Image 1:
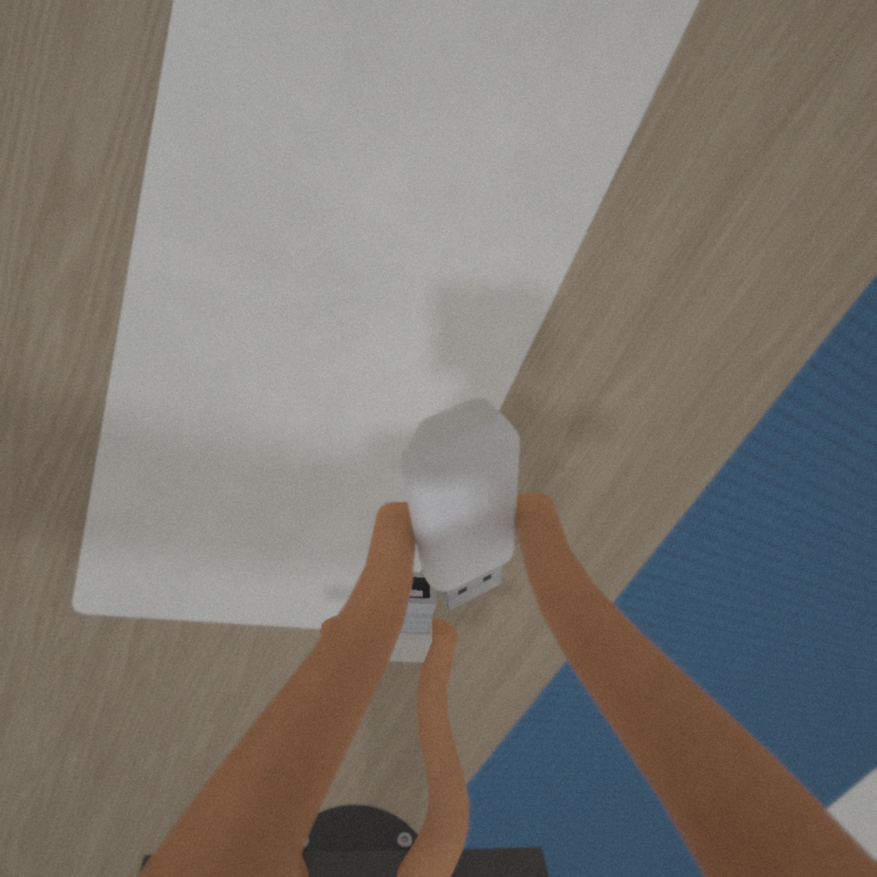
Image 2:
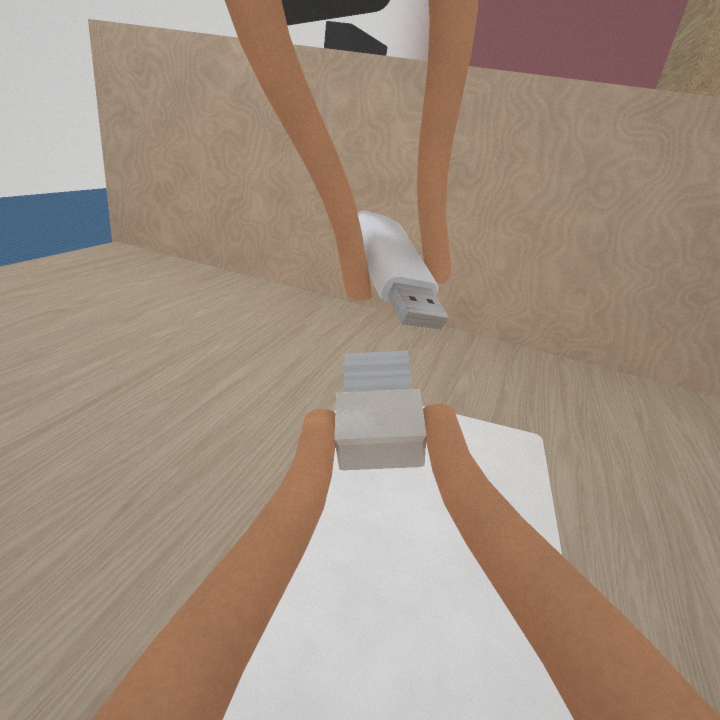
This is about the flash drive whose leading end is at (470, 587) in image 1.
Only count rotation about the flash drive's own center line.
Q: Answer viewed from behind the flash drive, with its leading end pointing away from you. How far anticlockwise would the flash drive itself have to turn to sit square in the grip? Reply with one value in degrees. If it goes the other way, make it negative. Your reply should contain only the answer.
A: -25

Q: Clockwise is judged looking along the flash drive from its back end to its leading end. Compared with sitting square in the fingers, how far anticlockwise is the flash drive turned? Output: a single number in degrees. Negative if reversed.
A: +25
